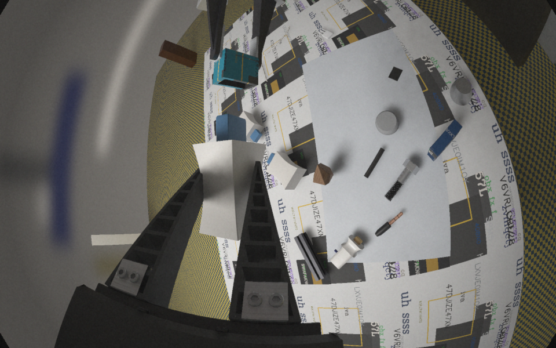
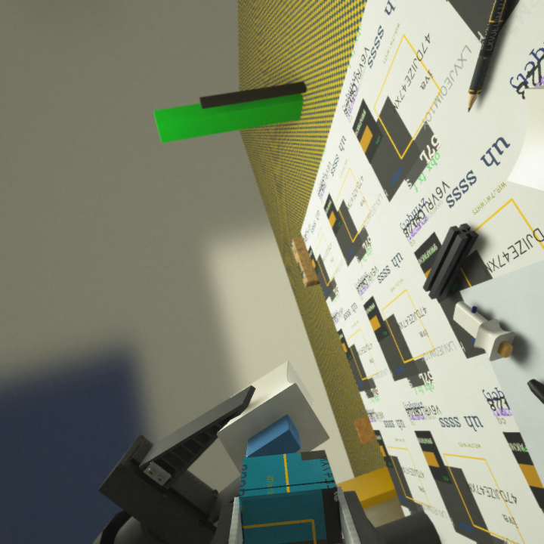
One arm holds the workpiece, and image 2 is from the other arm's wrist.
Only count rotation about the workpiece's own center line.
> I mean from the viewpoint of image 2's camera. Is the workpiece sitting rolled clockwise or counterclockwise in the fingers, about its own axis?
clockwise

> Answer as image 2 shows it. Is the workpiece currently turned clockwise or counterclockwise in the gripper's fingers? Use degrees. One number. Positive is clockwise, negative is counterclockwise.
21
